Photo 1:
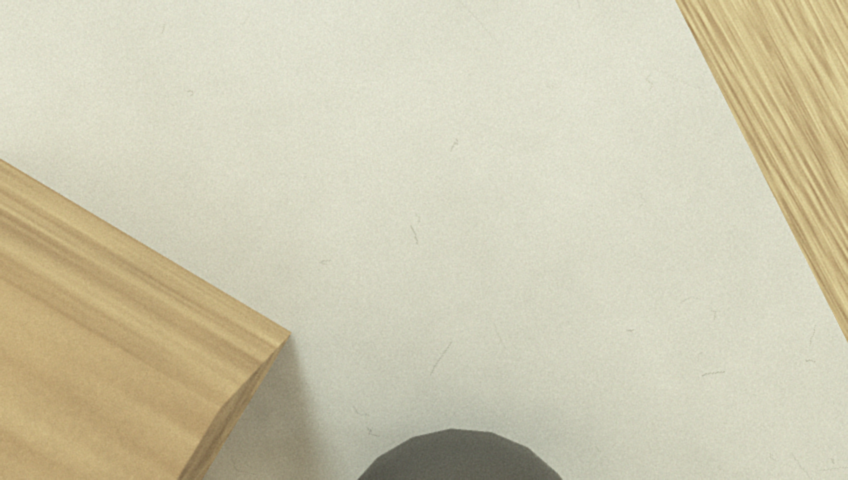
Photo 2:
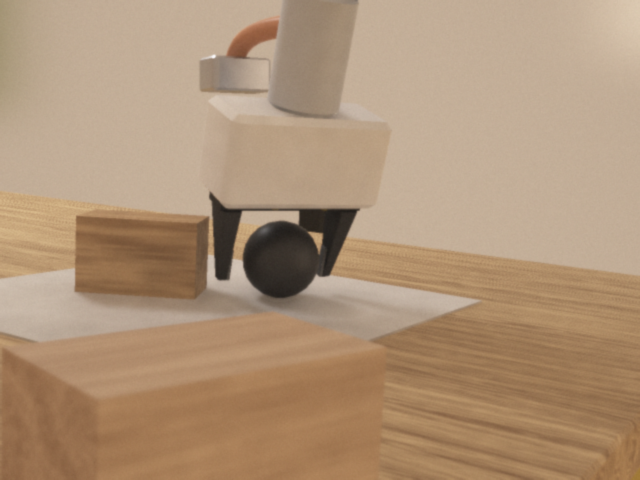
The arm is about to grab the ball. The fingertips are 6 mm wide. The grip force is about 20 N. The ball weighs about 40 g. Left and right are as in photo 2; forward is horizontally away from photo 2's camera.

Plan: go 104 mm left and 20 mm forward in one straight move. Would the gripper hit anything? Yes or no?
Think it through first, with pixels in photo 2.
Path of the gripper's tip: (273, 277) to (123, 263)
Height above the table: 12 mm to 12 mm
After 9 mm, a finger hits the ball at (310, 255).
Answer: Yes
